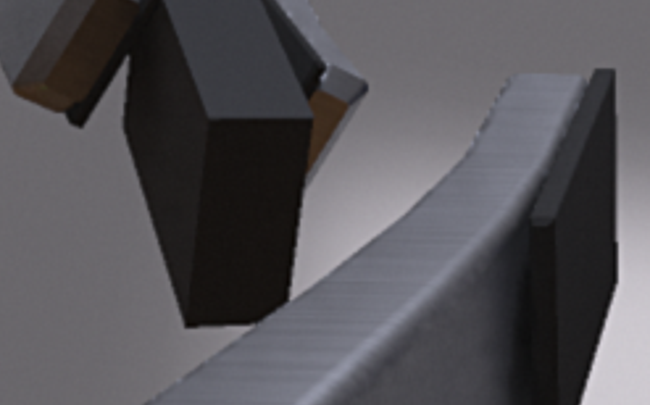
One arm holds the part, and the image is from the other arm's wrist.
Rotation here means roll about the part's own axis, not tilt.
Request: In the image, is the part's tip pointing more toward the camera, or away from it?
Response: toward
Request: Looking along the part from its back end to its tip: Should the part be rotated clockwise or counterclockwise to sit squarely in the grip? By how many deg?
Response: counterclockwise, 26.8°
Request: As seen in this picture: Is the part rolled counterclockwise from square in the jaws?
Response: yes
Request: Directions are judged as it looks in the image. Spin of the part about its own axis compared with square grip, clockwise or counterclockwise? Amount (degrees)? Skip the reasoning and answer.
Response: counterclockwise, 26.8°
